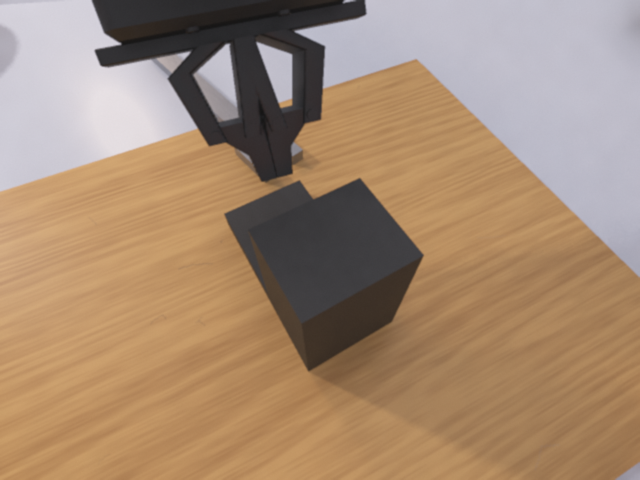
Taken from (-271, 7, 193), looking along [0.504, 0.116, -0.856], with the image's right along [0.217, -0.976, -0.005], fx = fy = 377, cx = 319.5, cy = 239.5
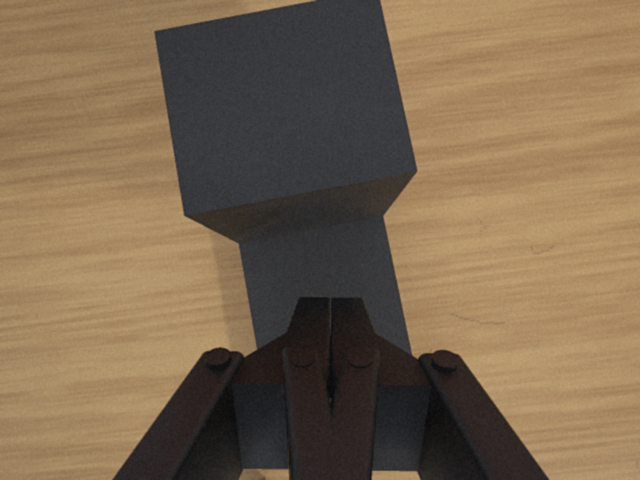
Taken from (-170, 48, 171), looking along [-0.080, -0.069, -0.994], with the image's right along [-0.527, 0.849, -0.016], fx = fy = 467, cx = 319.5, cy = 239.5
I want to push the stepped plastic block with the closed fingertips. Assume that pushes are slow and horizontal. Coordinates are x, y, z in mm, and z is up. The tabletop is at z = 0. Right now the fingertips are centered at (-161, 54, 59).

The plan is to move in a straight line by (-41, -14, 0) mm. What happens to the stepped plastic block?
It slides, and turns counterclockwise by about 15° (seen from above).

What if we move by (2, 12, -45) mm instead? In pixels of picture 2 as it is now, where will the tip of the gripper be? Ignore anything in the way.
(356, 348)

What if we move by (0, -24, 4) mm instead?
(241, 283)
